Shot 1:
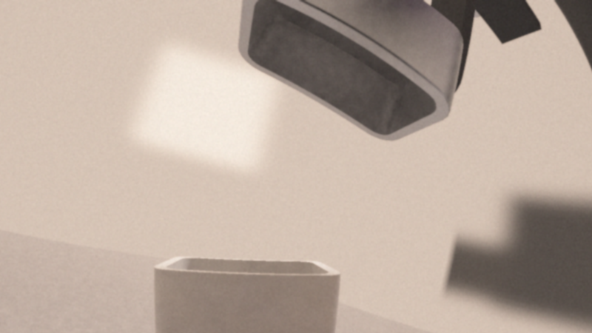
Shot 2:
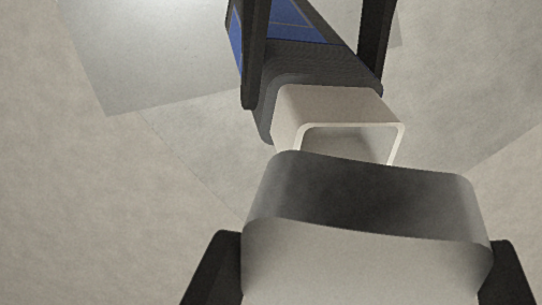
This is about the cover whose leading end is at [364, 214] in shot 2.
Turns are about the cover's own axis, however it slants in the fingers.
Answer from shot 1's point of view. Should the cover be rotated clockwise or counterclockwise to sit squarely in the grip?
clockwise
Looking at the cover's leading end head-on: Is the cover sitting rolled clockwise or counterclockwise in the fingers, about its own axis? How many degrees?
counterclockwise, 8.7°
